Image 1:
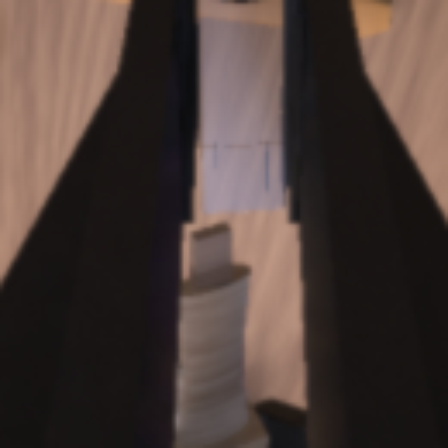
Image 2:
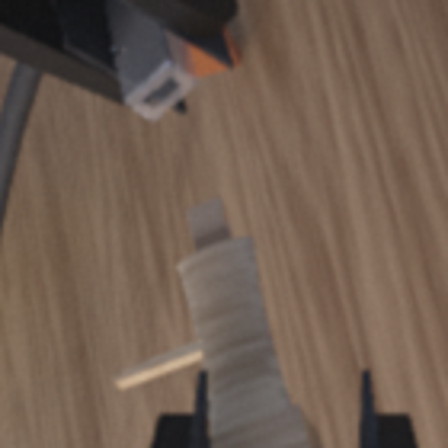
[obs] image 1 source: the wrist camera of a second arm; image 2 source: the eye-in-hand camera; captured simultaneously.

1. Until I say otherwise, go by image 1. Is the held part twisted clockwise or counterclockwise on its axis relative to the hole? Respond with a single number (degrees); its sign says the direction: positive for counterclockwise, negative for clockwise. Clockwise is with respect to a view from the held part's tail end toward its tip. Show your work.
Across its tip, its midline runs from [192, 236] to [230, 225]
Matched to the hole, that would run from [191, 231] to [231, 230]
So it's rolled about 20° clockwise
So: -20
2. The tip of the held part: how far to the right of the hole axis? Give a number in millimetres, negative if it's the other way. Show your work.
Tip at [211, 231], hole at [242, 195]
Gap along the axis ≈ 11.4 mm
Pushed straight in, it lands at [209, 145]
Its miss has a component of 31.9 px left
Scale that way ≈ 10.51 px/mm
Offset = 31.9 / 10.51 = 3.0 mm
So: -3.0
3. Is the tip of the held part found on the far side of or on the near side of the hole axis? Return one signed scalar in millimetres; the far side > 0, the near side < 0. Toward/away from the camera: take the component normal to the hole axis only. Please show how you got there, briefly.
Image 1: tip at [211, 231], hole at [242, 195]
Image 2: tip at [205, 206], hole at [161, 93]
Let g be the gap along the axis, d the offset away from image 1's camera, and s the offset to the right in image 1
s ≈ -3.0 mm
In image 1 it looks 3.5 mm out along the axis: 0.74 g - 0.68 d - 0.01 s = 3.5
In image 2 it looks 13.1 mm out along the axis: 0.66 g + 0.59 d - 0.47 s = 13.1
Solving: g = 11.3 mm, d = 7.2 mm
So: 7.2
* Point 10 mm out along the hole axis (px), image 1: [242, 273]
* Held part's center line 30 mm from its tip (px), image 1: [211, 423]
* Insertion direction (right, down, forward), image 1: [0.00, -0.86, -0.50]
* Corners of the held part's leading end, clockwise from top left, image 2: [186, 209], [219, 196], [224, 203], [191, 217]
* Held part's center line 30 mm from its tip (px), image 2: [253, 425]
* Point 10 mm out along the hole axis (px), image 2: [175, 154]
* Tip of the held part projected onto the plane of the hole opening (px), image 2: [189, 138]
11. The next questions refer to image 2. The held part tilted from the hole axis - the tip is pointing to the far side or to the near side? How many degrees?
Near side, 1°
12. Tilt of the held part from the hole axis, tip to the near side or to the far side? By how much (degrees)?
Near side, 1°
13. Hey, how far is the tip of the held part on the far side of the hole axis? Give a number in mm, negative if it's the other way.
7.6
